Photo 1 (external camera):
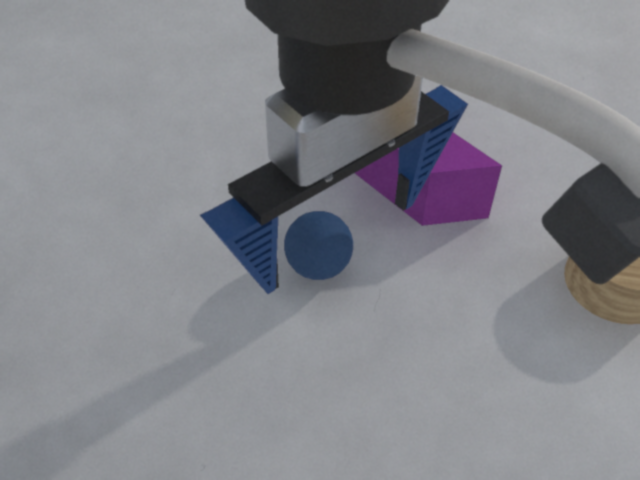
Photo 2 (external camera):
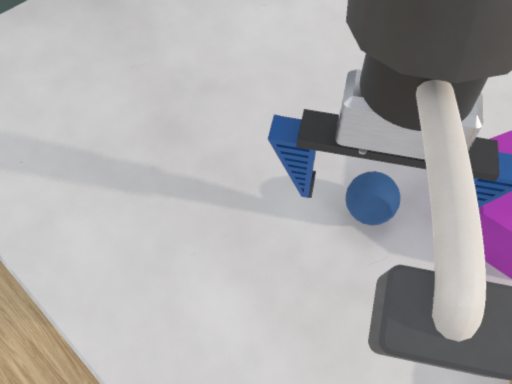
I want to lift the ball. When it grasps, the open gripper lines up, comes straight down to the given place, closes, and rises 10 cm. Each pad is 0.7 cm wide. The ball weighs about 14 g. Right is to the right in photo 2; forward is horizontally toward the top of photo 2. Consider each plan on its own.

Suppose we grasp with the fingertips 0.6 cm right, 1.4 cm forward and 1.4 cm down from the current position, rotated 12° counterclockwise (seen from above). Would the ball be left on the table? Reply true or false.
false

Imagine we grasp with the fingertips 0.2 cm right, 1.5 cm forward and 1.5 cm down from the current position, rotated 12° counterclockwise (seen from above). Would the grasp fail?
No

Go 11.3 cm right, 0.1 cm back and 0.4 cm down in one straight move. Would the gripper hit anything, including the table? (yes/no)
yes

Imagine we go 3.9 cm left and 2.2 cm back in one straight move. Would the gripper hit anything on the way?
No.

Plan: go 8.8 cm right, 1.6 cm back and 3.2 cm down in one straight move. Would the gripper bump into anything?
Yes
